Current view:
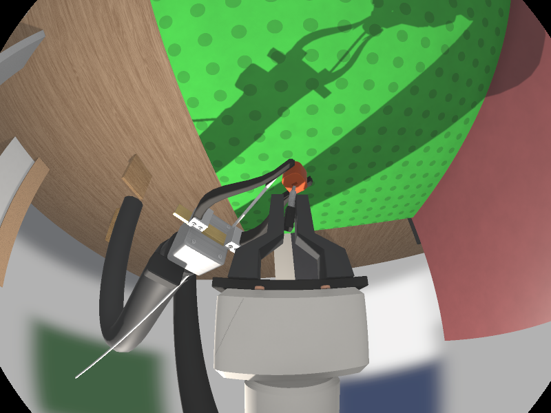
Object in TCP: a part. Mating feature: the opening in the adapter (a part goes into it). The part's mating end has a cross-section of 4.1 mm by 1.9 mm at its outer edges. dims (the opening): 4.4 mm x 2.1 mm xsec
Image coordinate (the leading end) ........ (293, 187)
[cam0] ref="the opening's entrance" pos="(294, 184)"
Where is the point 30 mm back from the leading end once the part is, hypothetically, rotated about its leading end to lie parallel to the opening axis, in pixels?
(292, 217)

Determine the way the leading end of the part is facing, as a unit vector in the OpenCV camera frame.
[0.15, -0.80, 0.58]

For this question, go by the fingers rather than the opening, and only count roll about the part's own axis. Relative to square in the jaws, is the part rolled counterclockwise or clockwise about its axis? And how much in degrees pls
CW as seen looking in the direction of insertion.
Hard to tell from this view: probably between 23° clockwise and 30° counterclockwise. I'd look again from closer, or from another side.

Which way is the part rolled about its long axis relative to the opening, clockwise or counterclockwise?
Counterclockwise

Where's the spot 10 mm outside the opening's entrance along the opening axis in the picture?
(294, 192)

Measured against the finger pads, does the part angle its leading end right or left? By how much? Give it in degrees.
Right, 9°

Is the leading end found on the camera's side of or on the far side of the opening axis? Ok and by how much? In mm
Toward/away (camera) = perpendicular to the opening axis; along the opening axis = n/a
Far side, 3 mm

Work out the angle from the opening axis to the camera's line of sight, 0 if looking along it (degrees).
38°

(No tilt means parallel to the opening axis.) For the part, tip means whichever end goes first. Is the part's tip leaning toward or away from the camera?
It's leaning toward the camera.

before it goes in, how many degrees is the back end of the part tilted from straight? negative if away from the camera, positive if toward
-8°

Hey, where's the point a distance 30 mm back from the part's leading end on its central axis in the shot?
(288, 221)

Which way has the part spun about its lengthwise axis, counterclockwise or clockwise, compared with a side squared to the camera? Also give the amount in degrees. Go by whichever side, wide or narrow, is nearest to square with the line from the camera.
Unclear from this view: probably between 55° clockwise and 2° clockwise. A closer look or another angle would help.

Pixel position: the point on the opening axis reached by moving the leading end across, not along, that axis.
(294, 184)

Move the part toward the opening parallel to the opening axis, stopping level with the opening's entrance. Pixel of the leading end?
(293, 187)

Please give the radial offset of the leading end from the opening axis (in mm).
3 mm
